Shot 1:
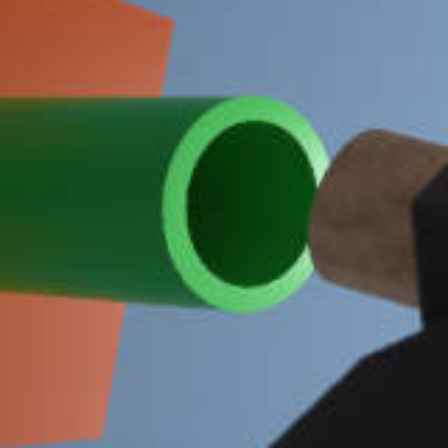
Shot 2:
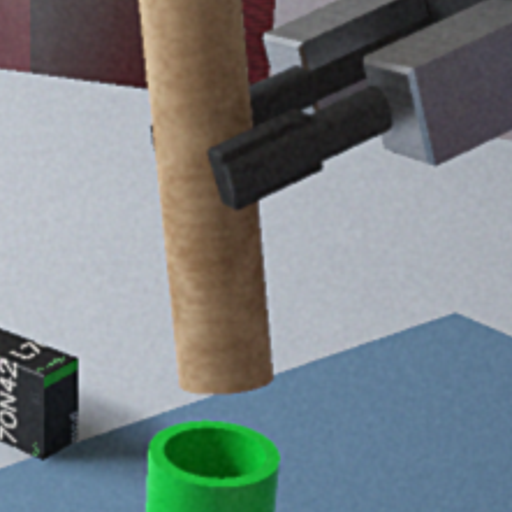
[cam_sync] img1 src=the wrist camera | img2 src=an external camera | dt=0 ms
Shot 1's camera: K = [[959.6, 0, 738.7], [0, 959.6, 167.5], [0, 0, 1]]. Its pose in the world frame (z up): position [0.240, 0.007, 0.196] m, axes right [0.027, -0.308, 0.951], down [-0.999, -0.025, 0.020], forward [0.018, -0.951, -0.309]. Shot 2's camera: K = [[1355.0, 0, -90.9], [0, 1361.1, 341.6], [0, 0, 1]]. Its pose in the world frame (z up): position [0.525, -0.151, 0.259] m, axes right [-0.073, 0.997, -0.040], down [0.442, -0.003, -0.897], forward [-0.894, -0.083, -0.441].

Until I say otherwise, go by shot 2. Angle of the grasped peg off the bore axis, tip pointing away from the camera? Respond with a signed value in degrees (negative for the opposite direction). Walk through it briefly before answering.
If it were straight, the grasped peg would be seen about 62° from end-on
It's seen about 74° from end-on
Its back end leans 74 - 62 = 12° further from the camera, so its tip points nearer to the camera
=> -12
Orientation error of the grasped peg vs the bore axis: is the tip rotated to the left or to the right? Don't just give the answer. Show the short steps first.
Tip at (226, 381)
50 mm back along its center line: (206, 171)
If it were straight, that would be at (240, 180)
The difference has a component of 35.1 px to the left
At about 4.55 px/mm, that's 35.1 / 4.55 = 7.7 mm
Its back end leans asin(7.7 / 50) = 9° that way, so its tip points to the right
=> right
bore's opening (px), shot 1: (257, 203)
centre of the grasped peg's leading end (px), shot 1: (361, 206)
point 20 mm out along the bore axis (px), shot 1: (371, 208)
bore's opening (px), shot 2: (213, 452)
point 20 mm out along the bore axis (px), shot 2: (218, 379)
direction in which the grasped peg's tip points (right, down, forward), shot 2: [0.14, 0.97, 0.22]
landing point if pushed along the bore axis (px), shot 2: (220, 452)
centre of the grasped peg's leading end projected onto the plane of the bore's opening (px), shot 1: (248, 202)
